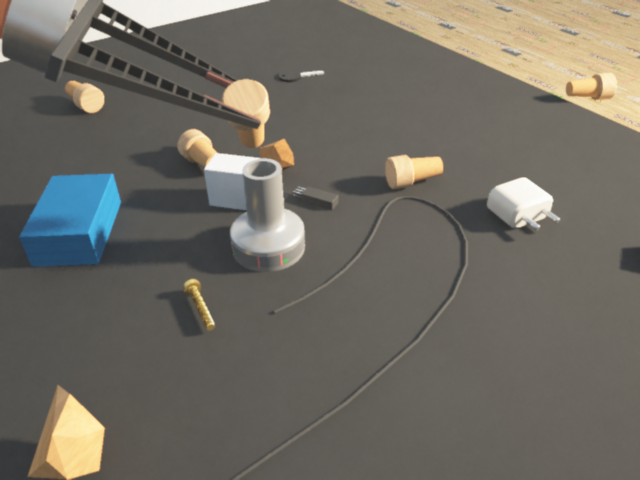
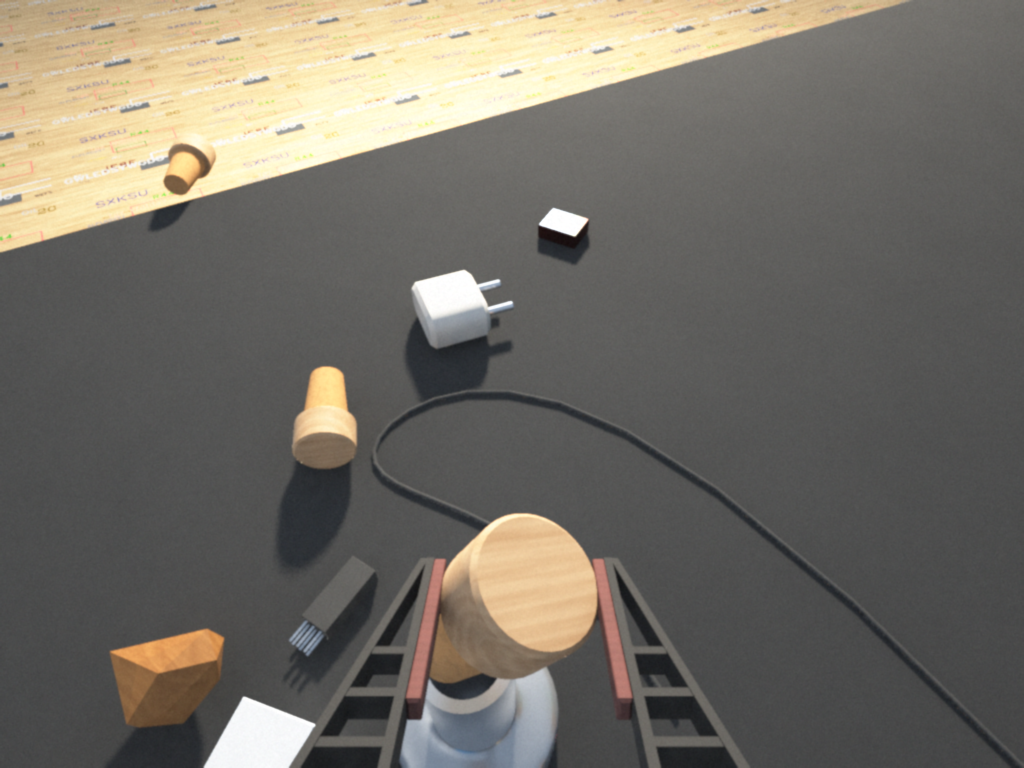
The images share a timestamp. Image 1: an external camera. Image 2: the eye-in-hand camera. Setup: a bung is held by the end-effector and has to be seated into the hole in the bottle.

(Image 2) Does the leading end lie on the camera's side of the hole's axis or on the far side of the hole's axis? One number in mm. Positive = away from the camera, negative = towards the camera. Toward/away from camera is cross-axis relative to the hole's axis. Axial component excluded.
-3.6

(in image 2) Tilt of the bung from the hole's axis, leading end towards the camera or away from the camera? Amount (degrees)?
away, 10°

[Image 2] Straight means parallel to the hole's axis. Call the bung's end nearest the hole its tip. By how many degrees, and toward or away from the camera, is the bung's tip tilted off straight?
10 degrees, away from the camera.

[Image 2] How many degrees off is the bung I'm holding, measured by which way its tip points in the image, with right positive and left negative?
-26°

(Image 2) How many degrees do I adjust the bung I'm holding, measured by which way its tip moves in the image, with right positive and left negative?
26°
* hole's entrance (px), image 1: [261, 168]
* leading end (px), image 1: [252, 138]
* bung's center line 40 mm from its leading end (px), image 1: [245, 100]
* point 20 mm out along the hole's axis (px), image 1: [259, 142]
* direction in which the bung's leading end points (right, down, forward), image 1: [0.00, 0.40, 0.92]
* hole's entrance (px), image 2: [464, 658]
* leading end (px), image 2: [447, 647]
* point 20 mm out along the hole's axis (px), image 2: [458, 630]
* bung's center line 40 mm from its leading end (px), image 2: [530, 586]
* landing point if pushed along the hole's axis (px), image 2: [454, 676]
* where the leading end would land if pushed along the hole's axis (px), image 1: [255, 167]

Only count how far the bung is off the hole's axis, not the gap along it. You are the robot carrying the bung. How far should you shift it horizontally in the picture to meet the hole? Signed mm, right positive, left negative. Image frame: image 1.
+4.3 mm

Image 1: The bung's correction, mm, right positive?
4.3 mm
